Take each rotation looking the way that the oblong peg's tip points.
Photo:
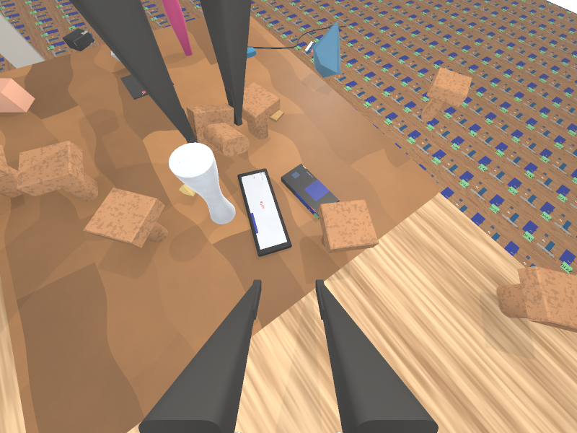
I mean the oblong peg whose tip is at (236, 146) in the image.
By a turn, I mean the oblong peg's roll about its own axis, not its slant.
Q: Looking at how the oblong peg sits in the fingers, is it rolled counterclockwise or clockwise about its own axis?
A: Counterclockwise
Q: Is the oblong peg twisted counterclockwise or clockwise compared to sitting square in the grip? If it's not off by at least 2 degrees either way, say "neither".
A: Counterclockwise
